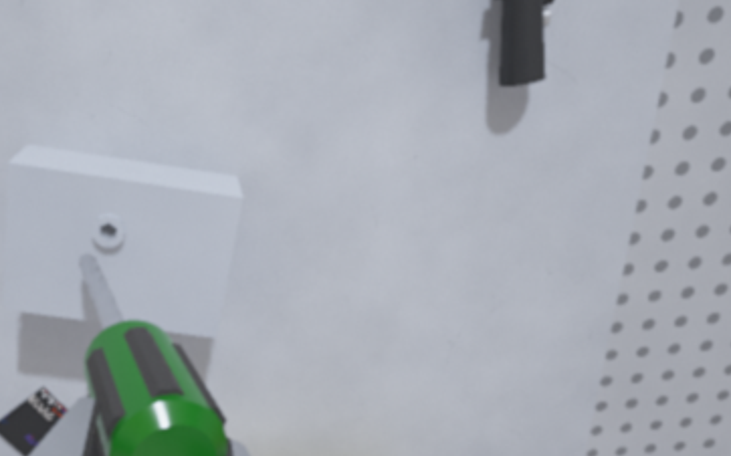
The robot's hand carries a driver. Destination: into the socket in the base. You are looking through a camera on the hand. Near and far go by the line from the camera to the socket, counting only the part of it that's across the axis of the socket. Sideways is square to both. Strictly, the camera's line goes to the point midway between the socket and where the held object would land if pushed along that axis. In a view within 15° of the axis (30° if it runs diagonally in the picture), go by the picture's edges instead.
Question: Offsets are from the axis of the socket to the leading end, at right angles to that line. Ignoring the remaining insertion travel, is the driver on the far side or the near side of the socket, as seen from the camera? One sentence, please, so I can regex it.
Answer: It is on the far side.
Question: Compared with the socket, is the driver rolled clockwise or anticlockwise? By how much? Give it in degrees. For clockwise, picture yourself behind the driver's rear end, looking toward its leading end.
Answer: Can't tell exactly from this view: probably between 8.0 degrees clockwise and 20.0 degrees anticlockwise. A closer look or another angle would help.
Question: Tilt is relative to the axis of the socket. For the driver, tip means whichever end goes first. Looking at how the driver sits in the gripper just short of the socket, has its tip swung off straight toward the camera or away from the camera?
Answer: Its tip has swung 9.1° away from the camera.
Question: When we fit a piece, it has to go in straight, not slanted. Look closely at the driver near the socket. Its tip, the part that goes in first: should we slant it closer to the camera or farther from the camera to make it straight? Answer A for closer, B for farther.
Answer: A
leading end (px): (87, 261)
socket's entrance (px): (108, 231)
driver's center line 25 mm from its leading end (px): (97, 284)
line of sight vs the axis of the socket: 19.2 degrees
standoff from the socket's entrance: 0.49 cm
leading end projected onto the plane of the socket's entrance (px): (89, 255)
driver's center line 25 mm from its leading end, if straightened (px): (75, 290)
